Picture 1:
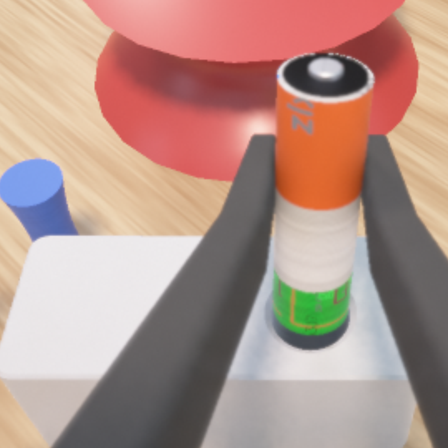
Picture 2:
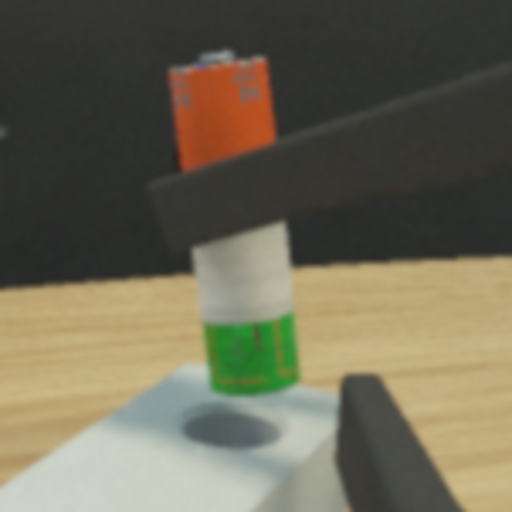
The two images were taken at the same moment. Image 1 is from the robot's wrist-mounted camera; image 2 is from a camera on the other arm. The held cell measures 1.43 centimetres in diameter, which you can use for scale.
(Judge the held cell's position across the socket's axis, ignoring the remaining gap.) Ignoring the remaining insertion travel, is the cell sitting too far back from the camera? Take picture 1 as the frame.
No.
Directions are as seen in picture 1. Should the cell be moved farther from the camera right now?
Yes
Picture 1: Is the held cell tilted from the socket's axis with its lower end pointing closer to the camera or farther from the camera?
Closer
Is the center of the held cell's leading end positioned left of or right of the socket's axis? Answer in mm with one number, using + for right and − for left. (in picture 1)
0.0
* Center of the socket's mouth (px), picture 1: (310, 311)
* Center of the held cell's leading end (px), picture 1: (310, 307)
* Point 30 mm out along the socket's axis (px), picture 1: (310, 218)
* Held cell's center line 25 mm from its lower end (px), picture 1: (317, 205)
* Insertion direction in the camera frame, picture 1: [0.00, 0.64, 0.77]
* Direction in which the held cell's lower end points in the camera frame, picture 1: [-0.05, 0.78, 0.63]
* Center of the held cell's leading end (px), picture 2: (255, 385)
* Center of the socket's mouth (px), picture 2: (232, 424)
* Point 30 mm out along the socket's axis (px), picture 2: (241, 242)
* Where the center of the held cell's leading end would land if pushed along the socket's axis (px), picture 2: (253, 429)
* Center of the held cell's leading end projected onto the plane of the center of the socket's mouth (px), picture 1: (310, 327)
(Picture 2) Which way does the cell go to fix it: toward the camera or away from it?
Away from the camera, 1.4 mm.
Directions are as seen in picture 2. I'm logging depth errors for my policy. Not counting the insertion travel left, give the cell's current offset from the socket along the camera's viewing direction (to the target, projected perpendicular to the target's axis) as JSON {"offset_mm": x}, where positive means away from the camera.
{"offset_mm": -1.4}
